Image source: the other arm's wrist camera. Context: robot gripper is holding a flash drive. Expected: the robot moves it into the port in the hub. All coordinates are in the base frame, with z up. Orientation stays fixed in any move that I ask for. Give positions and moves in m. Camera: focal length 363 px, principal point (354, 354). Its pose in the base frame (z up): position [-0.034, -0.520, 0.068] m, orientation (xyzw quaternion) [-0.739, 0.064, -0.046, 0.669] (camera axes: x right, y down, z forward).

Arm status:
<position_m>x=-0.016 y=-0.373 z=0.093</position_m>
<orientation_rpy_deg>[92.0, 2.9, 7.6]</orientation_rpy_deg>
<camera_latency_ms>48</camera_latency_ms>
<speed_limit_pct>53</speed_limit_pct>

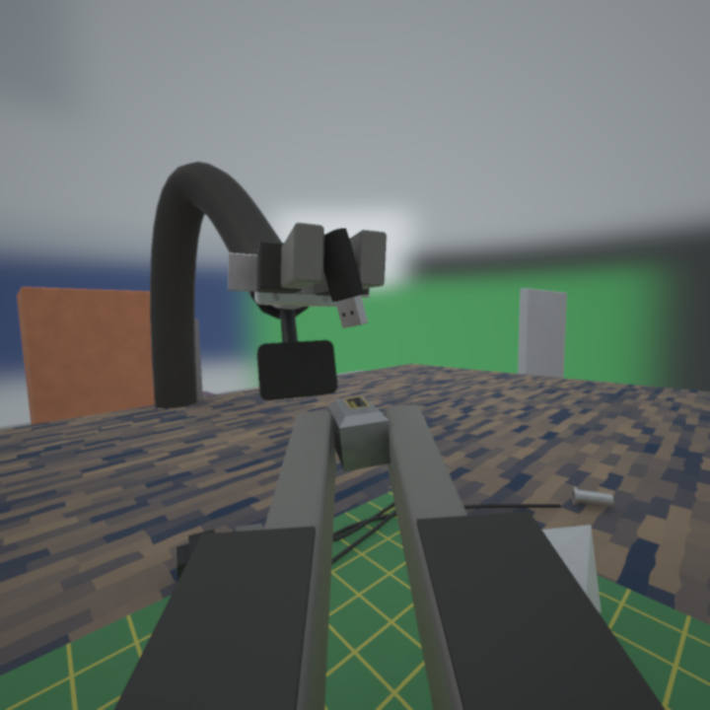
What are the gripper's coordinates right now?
x=-0.016 y=-0.373 z=0.093
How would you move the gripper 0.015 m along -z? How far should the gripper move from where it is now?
x=0.000 y=0.000 z=-0.015
